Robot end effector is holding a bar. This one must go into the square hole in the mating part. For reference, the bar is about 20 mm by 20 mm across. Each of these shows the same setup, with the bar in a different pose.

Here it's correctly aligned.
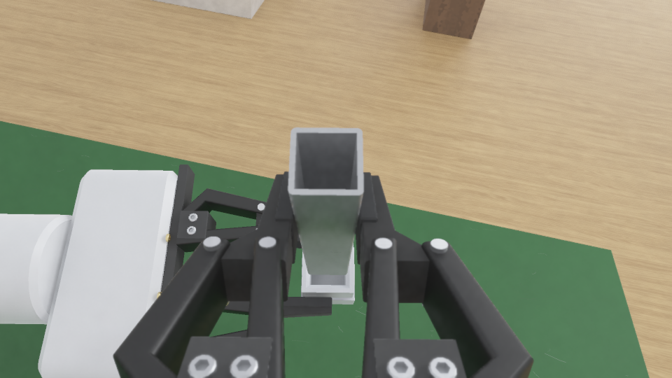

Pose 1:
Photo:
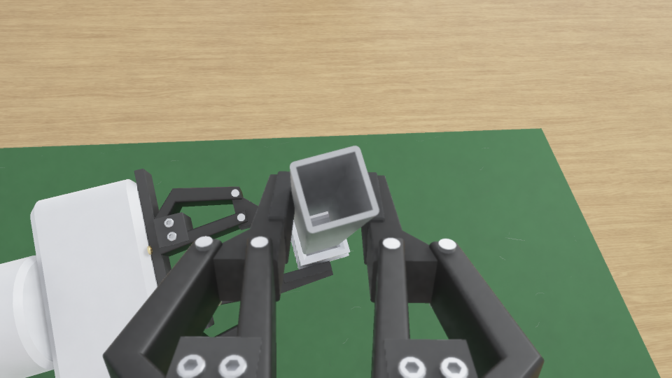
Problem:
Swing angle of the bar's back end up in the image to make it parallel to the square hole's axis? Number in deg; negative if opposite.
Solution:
0

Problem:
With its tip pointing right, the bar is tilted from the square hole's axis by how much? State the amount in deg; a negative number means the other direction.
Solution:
1

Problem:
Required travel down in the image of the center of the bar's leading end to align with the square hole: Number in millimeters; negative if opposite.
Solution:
-1

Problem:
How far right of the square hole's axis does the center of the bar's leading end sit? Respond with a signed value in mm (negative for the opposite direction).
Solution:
-3
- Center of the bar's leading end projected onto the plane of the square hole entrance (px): [314, 235]

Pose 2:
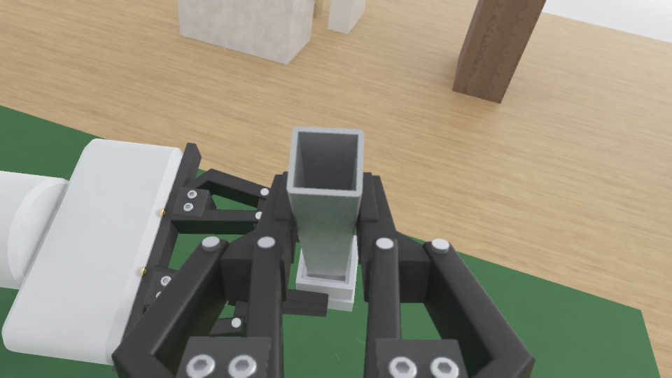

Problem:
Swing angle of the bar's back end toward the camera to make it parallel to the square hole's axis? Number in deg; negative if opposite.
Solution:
-7

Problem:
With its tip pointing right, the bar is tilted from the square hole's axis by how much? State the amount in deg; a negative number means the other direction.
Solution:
0

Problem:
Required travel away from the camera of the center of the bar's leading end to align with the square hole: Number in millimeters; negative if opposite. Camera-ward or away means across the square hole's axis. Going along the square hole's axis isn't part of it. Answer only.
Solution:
0

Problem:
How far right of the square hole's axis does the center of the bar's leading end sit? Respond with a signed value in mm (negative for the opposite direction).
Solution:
0
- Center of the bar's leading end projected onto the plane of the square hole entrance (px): [327, 258]

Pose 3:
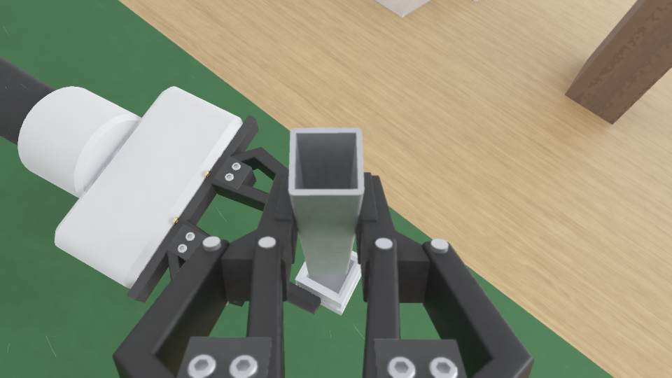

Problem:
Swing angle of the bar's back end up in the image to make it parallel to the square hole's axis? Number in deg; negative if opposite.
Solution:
0

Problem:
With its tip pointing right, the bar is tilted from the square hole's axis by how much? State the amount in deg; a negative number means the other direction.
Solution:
0

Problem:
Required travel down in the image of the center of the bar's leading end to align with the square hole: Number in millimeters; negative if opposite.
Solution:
2

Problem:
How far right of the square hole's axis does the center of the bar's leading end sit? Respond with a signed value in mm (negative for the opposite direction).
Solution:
-1
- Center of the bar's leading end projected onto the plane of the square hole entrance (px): [327, 265]

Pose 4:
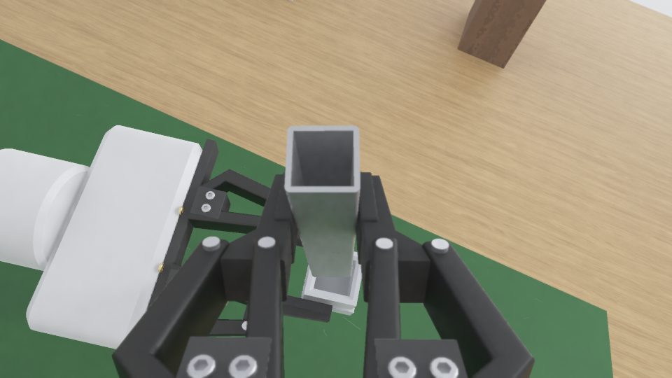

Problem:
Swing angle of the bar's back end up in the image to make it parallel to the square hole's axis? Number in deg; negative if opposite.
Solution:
-2

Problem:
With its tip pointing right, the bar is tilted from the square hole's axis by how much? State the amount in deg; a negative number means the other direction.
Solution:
6

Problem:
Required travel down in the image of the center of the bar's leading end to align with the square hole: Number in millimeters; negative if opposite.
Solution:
4

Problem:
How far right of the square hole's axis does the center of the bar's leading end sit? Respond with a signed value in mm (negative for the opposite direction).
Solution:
-4
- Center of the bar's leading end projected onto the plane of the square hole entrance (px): [328, 266]

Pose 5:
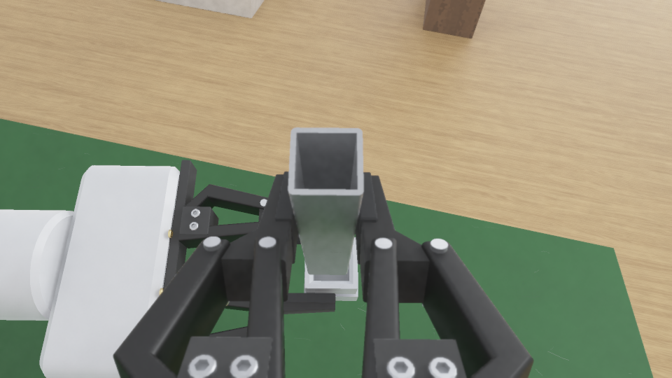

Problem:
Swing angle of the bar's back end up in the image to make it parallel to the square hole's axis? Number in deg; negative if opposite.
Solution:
0

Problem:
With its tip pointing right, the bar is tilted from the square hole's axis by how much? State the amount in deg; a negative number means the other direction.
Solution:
0

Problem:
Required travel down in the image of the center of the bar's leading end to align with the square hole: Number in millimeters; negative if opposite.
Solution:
-2

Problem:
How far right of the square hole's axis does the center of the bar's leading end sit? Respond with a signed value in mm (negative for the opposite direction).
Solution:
-2
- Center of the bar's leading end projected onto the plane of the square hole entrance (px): [327, 265]

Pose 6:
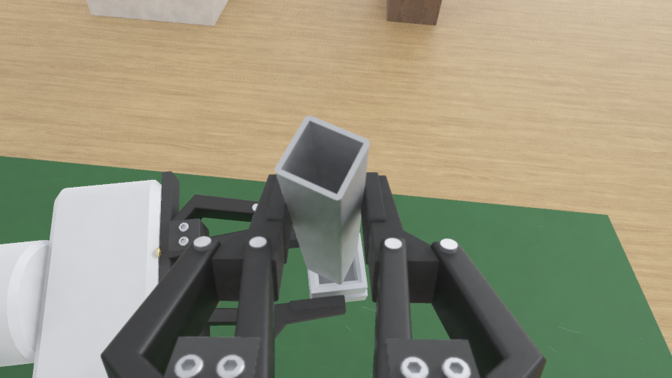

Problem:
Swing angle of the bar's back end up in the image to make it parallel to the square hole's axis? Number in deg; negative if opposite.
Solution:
-2

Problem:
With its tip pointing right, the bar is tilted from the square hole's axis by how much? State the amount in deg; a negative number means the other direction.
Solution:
2

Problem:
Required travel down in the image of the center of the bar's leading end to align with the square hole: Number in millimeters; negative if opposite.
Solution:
0

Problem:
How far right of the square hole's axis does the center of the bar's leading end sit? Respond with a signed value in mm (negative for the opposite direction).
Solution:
-2
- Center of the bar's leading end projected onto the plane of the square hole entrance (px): [331, 262]

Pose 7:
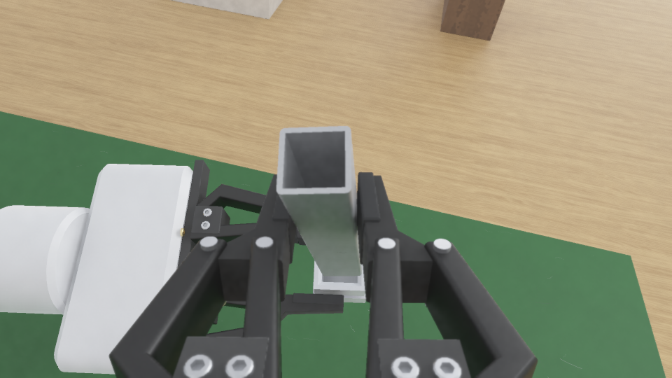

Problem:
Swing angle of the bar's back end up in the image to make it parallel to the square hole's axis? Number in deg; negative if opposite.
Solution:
0

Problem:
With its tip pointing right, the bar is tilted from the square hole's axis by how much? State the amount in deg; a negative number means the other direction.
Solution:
4

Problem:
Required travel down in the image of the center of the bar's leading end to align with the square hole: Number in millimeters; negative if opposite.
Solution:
-2

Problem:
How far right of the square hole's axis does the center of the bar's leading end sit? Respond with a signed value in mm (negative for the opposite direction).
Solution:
1
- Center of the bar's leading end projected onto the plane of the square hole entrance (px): [341, 267]
